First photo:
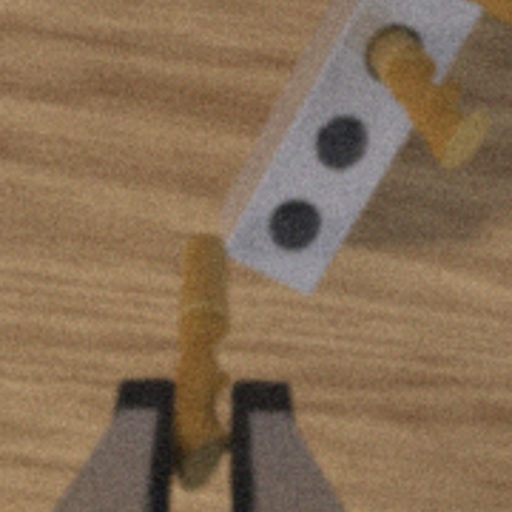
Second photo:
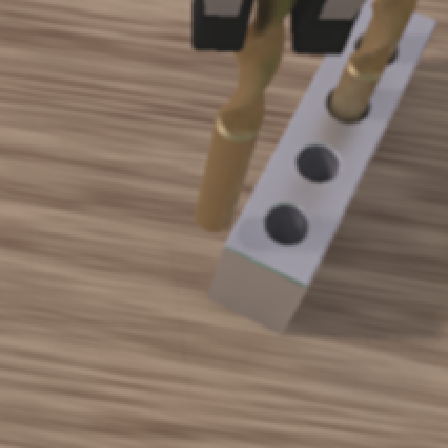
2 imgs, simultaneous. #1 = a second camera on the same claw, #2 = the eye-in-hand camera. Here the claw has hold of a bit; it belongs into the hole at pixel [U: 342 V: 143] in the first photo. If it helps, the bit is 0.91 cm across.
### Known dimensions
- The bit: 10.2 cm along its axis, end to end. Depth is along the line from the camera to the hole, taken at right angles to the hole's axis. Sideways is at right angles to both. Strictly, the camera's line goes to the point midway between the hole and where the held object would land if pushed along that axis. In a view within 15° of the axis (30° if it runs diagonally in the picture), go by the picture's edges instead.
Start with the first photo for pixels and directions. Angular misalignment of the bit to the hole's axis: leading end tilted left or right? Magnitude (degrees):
1° left

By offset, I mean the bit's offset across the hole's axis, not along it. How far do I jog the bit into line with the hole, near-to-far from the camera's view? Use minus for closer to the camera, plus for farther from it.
-14.5 mm

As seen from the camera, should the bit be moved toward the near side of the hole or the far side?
near

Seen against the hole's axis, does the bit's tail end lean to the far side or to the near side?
near side

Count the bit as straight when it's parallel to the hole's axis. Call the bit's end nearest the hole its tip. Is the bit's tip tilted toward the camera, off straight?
No.

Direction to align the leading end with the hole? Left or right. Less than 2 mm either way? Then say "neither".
right

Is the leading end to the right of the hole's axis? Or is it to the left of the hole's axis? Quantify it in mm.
31.1 mm left

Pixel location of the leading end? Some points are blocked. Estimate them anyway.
[205, 252]

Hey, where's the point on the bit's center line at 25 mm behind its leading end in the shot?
[204, 288]

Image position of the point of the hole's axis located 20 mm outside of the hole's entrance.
[352, 166]

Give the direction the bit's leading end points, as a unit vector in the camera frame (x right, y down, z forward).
[0.11, -0.46, 0.88]

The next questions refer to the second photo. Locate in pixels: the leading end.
[213, 217]

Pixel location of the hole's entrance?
[318, 162]

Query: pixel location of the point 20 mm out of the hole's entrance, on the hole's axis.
[335, 125]

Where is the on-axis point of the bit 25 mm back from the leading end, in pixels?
[226, 168]

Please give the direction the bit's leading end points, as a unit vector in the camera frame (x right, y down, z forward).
[0.02, 0.45, 0.89]

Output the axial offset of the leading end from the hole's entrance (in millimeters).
9.5

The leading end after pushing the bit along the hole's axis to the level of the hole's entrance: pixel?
[209, 232]

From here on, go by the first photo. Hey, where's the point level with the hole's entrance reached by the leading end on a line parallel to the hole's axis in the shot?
[205, 238]
